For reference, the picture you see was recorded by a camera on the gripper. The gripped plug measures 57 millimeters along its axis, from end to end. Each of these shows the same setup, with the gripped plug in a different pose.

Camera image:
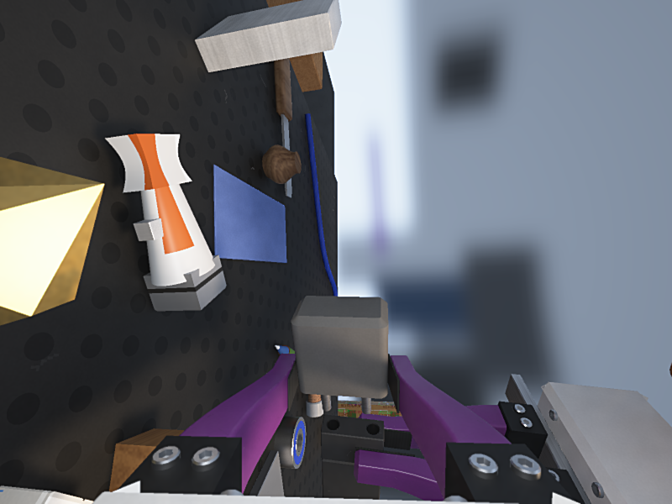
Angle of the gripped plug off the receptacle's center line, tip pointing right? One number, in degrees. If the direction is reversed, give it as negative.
3
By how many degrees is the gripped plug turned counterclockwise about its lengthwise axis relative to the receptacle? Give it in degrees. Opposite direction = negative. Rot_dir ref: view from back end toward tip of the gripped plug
0
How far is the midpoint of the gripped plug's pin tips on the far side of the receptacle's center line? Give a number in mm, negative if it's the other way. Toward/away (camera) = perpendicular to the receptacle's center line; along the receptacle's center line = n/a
2.9
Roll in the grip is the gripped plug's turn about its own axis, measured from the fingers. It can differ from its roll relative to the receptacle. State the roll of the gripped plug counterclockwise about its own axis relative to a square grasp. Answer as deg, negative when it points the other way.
-6
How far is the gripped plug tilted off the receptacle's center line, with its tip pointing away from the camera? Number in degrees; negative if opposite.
0
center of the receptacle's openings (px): (352, 426)

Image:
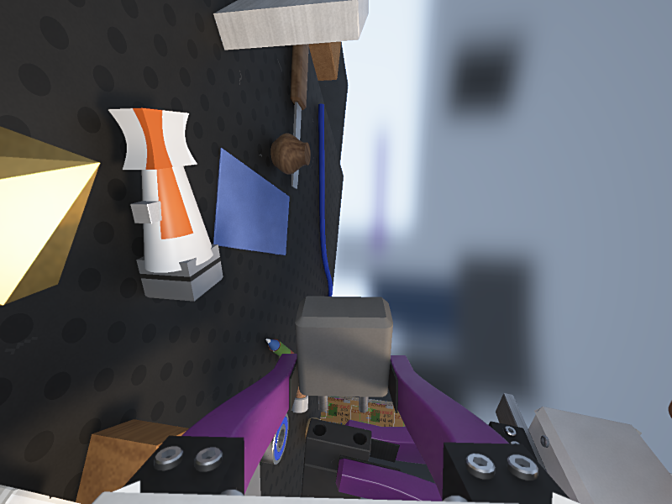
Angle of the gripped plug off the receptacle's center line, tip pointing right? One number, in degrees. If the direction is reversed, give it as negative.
6
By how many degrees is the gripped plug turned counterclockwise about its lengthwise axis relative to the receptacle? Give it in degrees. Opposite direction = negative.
8
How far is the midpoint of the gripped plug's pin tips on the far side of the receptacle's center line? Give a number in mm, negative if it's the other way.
8.0
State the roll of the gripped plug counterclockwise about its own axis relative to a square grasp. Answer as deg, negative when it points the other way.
0
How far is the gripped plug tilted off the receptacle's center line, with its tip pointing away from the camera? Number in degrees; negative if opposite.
0
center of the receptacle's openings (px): (339, 433)

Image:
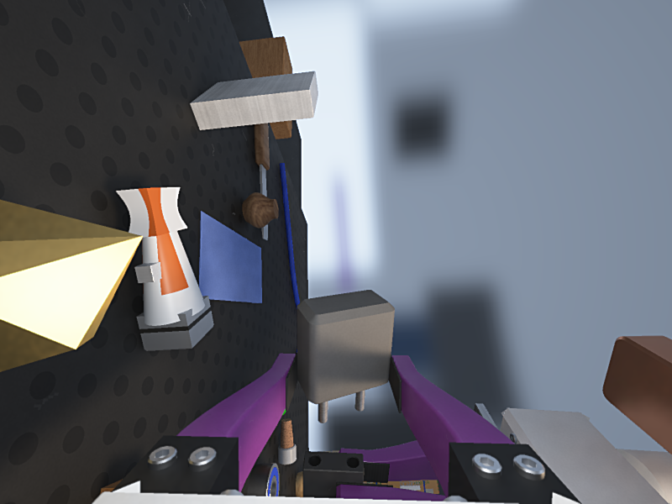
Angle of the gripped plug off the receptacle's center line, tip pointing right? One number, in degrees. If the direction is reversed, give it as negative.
0
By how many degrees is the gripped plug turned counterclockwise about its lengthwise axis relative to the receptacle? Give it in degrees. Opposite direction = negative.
26
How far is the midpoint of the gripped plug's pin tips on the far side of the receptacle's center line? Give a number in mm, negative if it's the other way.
-1.0
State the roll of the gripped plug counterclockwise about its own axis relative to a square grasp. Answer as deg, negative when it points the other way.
26
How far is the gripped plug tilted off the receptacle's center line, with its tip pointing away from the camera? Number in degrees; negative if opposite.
0
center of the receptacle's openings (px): (333, 461)

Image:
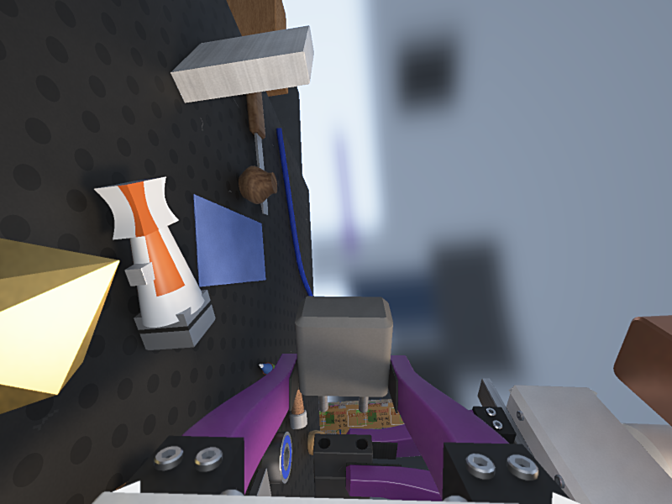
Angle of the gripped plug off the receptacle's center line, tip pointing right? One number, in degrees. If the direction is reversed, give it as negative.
0
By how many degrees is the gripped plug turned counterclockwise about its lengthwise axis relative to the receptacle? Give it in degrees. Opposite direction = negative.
0
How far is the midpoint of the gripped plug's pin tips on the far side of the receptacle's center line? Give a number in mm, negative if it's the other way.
0.0
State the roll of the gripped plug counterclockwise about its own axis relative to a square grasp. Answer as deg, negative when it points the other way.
0
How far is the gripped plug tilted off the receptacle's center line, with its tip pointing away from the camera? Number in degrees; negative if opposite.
0
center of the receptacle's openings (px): (342, 443)

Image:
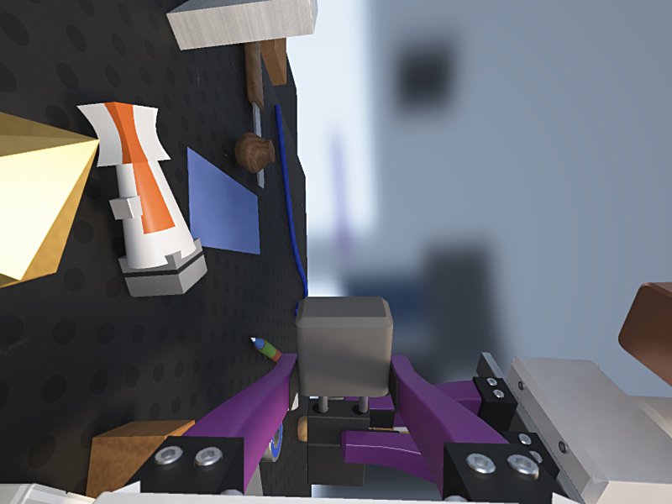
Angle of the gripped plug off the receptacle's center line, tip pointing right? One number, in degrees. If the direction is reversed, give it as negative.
2
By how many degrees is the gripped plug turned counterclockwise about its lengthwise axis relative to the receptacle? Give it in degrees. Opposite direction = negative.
1
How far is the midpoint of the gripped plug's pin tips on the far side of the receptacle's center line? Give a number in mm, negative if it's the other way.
-1.0
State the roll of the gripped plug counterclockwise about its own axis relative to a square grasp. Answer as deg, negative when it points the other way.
1
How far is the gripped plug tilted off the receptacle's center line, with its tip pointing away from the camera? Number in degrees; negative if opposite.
0
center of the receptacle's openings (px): (338, 408)

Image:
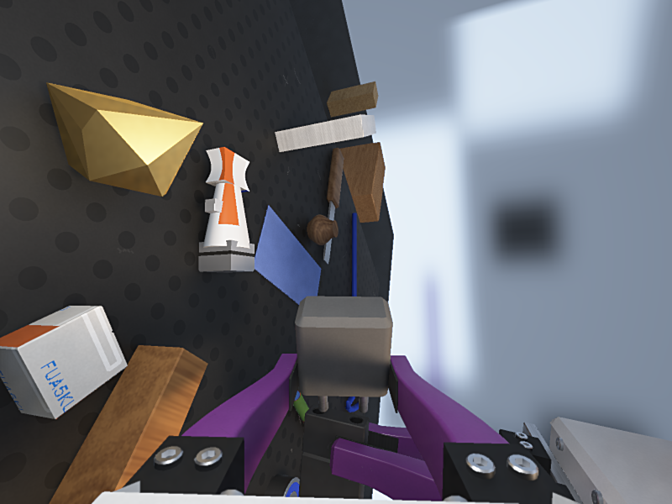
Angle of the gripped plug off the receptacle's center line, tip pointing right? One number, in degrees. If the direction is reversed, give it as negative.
3
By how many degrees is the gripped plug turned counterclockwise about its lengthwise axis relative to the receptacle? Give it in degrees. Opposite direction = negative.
17
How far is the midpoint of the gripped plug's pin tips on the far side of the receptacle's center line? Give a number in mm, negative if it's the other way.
-0.5
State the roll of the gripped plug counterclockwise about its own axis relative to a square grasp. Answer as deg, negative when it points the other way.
0
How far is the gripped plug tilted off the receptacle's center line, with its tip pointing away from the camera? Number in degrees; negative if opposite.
24
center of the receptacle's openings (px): (337, 415)
